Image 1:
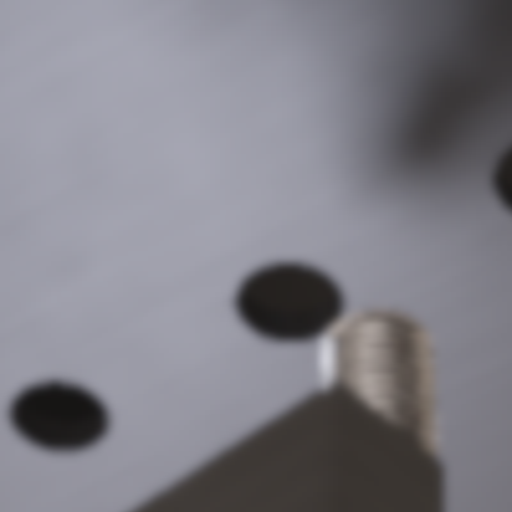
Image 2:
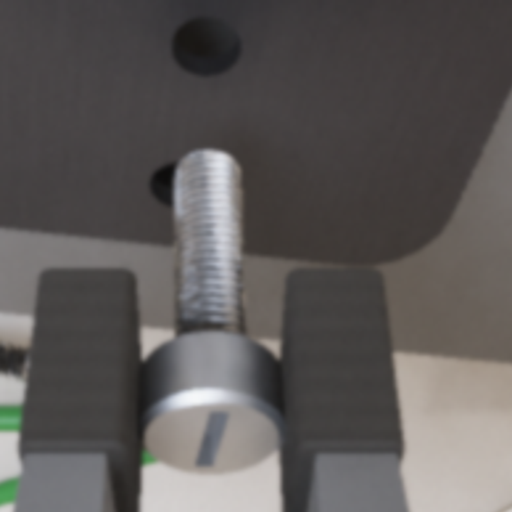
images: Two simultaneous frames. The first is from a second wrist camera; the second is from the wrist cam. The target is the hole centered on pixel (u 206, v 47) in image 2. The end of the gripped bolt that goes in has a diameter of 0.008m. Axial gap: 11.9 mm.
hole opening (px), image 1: [289, 303]
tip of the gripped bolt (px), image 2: [207, 172]
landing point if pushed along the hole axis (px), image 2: [207, 108]
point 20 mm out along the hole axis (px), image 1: [280, 492]

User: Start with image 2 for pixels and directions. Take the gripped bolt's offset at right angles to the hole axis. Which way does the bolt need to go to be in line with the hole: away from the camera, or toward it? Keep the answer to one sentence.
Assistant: It needs to go toward the camera.

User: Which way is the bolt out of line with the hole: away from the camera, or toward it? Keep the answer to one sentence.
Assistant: It is out of line away from the camera.
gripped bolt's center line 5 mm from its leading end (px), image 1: [379, 395]
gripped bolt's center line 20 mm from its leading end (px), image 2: [209, 299]
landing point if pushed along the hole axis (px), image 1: [379, 240]
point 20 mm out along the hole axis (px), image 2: [206, 160]
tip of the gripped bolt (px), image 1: [379, 347]

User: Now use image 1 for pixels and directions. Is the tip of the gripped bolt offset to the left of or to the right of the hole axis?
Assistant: right

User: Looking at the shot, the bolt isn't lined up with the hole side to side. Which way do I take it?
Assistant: Left
